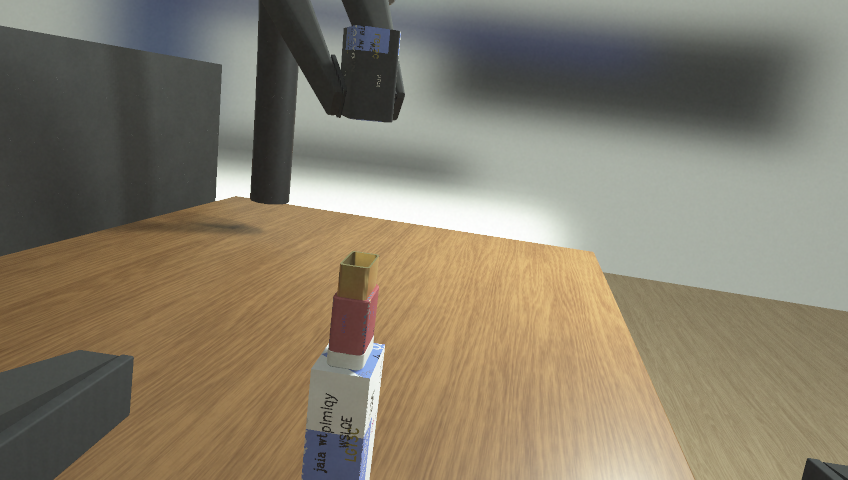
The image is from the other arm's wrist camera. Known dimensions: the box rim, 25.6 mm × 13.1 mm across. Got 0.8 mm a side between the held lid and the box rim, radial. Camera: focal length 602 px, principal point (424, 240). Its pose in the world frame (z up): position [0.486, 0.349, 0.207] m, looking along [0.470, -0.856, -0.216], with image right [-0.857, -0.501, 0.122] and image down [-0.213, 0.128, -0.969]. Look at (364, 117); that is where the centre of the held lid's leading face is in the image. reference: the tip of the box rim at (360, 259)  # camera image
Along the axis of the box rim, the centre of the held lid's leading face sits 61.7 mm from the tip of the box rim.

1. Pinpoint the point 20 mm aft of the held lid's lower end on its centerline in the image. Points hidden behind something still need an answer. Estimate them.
(368, 65)
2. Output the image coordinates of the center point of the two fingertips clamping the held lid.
(367, 106)
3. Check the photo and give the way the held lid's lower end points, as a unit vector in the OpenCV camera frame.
[-0.11, 0.96, 0.25]
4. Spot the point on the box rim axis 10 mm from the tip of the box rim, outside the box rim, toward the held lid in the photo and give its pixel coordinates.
(362, 237)
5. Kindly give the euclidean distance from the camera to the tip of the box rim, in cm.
26.8 cm
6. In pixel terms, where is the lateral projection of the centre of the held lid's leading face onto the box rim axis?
(375, 118)
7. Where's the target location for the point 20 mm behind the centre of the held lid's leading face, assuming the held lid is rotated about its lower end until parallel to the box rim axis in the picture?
(369, 65)
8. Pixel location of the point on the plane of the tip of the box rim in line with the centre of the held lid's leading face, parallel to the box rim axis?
(349, 267)
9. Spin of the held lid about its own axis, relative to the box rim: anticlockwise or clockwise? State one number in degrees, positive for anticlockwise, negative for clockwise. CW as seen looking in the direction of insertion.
24.0
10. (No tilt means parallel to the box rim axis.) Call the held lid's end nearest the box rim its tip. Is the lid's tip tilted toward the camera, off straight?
No.
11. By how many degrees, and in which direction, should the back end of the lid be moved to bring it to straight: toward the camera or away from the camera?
2.1°, away from the camera
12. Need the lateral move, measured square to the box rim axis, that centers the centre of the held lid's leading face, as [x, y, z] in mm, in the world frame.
[4.7, -14.5, 0.0]
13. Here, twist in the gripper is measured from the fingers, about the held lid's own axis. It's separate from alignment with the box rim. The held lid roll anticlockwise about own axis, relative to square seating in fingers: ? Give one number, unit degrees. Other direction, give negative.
-5.8
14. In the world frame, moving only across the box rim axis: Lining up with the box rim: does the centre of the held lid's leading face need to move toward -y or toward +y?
-y
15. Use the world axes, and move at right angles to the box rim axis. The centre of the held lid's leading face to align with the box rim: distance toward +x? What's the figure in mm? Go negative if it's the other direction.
4.7
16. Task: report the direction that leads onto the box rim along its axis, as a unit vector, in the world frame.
[0.00, 0.00, -1.00]
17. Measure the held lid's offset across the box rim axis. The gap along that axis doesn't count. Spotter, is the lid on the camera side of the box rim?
Yes
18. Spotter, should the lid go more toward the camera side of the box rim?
No
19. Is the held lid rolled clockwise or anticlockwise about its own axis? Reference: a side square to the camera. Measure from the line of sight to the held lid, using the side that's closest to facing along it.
Anticlockwise
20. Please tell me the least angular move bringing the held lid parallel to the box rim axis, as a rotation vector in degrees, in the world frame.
[2, 0, 0]
